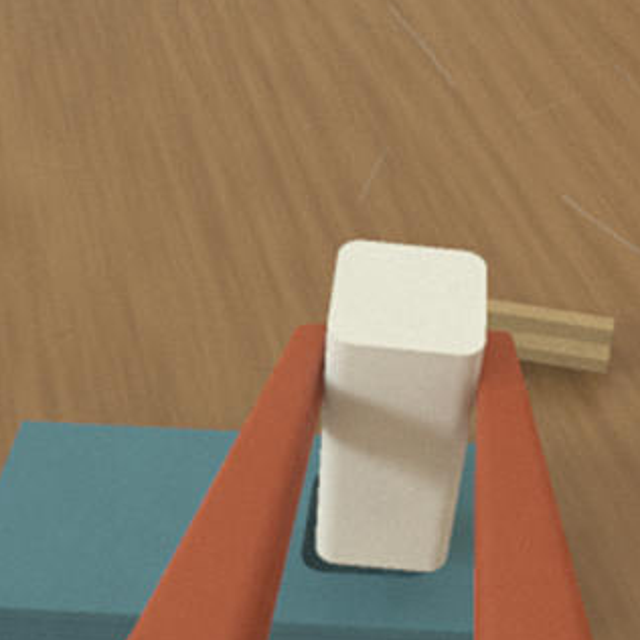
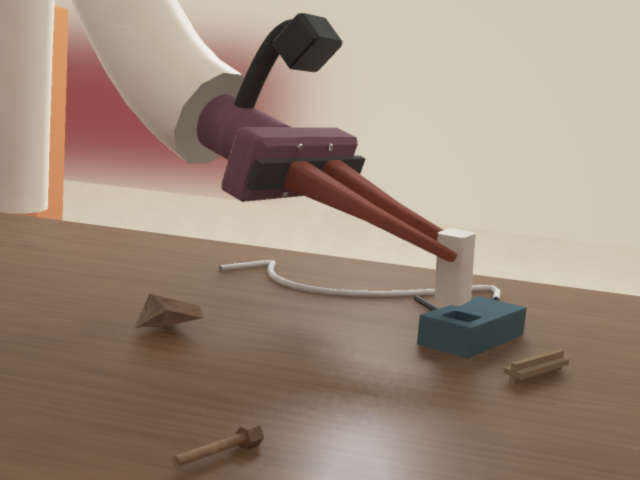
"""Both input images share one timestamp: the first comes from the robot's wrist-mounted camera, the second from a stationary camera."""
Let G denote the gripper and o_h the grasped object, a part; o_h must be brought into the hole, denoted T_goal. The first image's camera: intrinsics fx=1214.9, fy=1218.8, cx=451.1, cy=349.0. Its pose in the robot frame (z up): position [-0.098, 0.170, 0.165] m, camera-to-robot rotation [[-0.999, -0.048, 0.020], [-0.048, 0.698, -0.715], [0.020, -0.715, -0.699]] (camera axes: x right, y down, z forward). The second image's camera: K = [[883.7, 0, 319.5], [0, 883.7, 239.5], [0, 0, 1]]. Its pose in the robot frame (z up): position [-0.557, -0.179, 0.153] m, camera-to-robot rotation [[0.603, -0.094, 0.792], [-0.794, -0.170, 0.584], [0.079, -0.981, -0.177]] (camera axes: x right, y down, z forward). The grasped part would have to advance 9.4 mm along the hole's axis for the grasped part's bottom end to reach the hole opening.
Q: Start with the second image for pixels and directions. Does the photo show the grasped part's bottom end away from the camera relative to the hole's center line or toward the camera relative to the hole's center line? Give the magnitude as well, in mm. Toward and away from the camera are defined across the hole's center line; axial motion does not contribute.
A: Away, 0.4 mm
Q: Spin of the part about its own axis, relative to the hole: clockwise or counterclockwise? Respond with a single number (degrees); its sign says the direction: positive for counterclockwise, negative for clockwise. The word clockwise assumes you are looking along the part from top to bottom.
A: 1.0
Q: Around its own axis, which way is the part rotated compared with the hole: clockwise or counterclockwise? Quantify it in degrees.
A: Counterclockwise, 1.0 degrees
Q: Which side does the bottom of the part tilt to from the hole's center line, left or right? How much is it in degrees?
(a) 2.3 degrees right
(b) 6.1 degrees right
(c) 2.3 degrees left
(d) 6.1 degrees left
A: a
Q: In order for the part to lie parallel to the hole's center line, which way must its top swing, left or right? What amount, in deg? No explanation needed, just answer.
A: Right, 2.3 degrees
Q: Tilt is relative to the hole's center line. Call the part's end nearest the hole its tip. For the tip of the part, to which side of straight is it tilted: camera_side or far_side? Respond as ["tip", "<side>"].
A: ["tip", "far_side"]
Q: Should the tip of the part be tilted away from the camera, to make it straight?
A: No
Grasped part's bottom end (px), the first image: (384,514)
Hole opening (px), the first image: (371,520)
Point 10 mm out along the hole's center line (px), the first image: (370,477)
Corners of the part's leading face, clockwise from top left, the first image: (327,459), (449,471), (445,573), (314,561)
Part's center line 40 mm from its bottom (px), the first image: (408,306)
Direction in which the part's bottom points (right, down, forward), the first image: [-0.11, 0.71, 0.70]
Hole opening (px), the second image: (461,316)
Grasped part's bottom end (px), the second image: (452,299)
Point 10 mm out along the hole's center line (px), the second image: (463,300)
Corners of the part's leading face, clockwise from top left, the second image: (432,300), (446,293), (472,299), (458,306)
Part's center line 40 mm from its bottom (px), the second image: (456,235)
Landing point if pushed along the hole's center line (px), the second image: (450,314)
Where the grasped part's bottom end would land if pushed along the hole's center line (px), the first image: (386,554)
